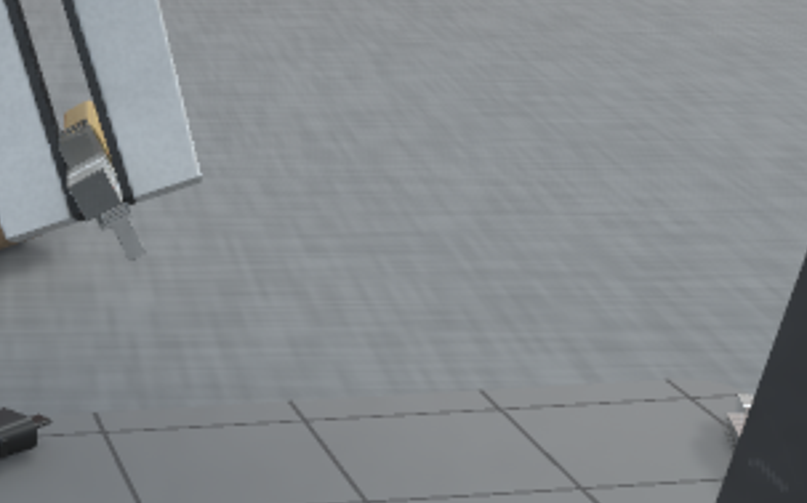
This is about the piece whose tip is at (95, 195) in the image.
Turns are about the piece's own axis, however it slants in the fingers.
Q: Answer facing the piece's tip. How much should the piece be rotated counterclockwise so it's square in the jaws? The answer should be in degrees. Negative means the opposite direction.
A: -10
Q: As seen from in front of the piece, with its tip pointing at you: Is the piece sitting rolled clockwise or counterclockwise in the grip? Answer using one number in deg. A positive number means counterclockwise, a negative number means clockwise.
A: 10
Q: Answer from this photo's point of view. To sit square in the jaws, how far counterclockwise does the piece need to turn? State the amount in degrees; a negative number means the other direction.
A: -10
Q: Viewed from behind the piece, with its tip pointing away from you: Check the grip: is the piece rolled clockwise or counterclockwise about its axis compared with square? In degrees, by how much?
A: clockwise, 10°
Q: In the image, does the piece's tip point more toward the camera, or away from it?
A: toward
